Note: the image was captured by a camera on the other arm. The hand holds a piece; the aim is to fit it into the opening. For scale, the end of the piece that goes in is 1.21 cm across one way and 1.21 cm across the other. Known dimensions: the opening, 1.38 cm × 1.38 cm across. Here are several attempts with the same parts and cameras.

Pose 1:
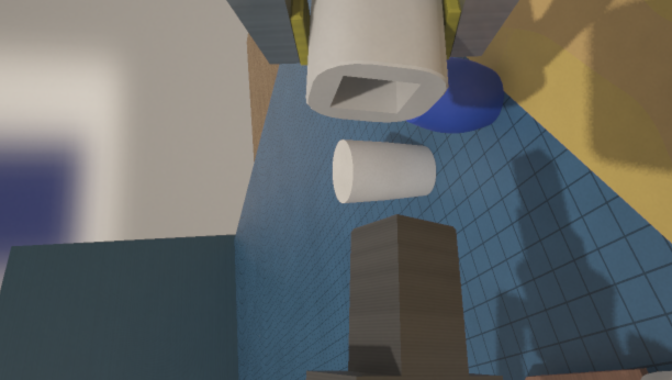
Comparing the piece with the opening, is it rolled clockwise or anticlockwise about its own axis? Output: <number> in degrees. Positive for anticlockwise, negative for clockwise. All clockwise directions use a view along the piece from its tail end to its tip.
-22

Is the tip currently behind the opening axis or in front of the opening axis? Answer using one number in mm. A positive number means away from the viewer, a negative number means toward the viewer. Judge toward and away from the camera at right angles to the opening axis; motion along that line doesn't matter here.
-0.1

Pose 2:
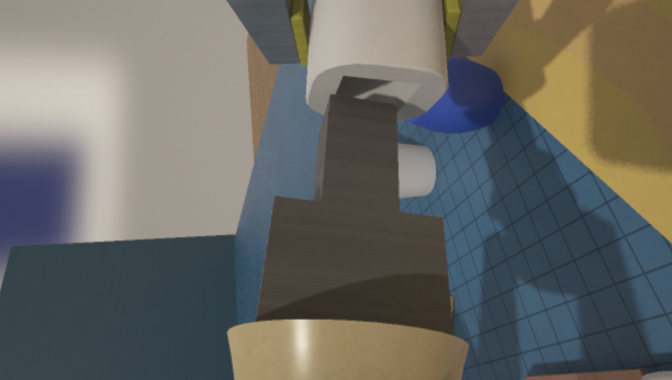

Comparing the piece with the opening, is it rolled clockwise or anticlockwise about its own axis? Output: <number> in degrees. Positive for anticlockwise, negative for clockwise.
0

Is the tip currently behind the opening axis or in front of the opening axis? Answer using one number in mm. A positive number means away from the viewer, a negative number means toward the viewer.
2.7

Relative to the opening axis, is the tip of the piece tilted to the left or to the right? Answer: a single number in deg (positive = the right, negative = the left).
1

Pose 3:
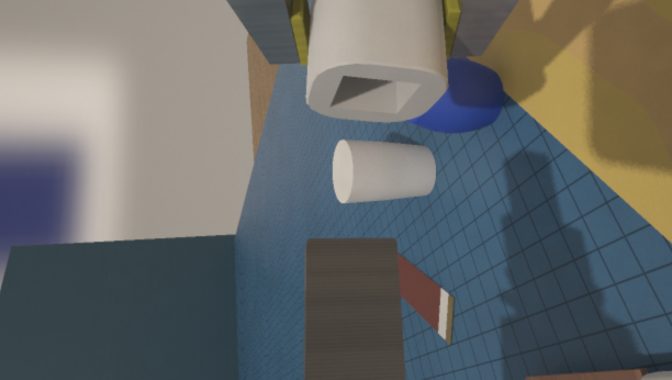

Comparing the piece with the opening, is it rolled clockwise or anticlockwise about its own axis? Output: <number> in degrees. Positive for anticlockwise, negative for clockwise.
5

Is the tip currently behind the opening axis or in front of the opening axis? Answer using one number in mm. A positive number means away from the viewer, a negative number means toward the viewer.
-8.0

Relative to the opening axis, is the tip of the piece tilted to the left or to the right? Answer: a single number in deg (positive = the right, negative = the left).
-2

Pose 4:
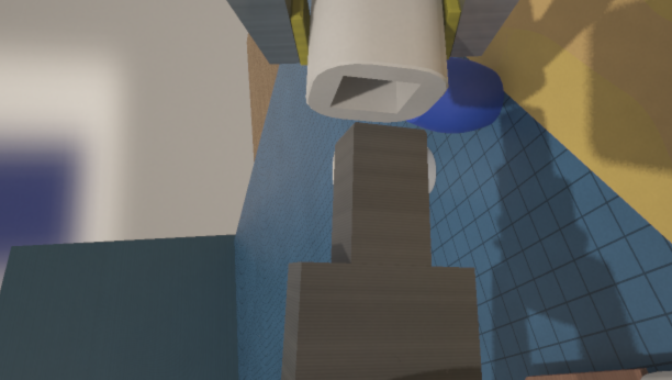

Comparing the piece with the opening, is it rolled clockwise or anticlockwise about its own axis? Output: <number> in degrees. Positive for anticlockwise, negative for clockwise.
-4

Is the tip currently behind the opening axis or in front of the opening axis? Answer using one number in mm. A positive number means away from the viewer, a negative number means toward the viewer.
-3.8

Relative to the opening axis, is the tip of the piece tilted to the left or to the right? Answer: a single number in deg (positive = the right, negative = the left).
1

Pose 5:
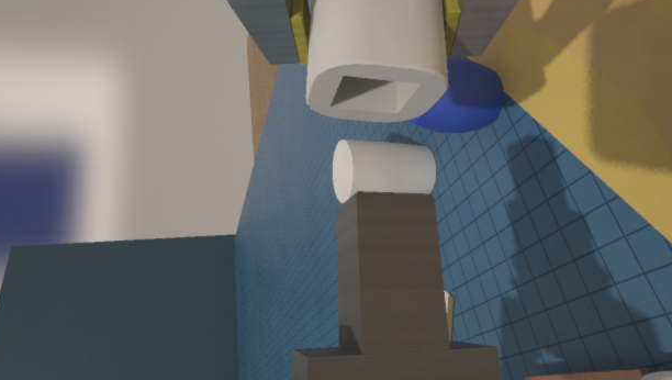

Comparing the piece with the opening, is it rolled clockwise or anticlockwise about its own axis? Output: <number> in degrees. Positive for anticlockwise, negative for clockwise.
-3

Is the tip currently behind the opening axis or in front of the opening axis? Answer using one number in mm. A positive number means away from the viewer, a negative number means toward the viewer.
-4.5

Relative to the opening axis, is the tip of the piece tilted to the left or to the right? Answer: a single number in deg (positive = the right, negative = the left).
-3

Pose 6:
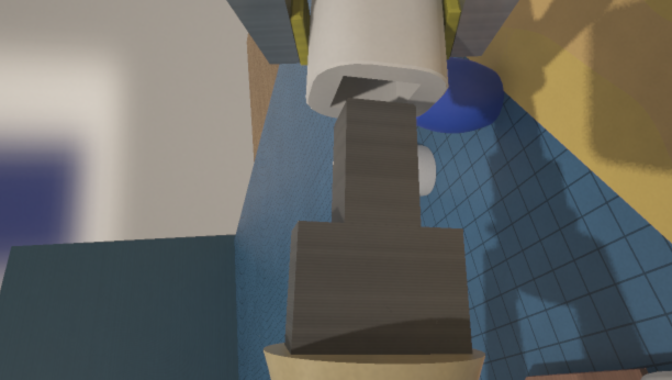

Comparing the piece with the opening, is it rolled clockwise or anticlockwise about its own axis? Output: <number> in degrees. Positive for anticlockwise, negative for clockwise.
0

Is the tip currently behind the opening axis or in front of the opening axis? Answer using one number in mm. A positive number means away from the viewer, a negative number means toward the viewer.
0.0

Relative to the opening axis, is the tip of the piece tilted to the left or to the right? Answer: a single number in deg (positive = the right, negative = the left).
0
